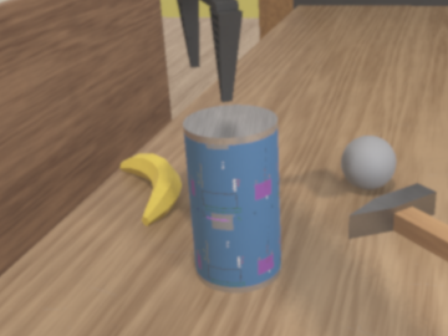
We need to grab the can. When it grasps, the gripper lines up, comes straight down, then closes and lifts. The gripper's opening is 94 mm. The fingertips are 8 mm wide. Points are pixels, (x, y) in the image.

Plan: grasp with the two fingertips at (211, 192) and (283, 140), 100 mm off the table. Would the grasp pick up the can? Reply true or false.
false
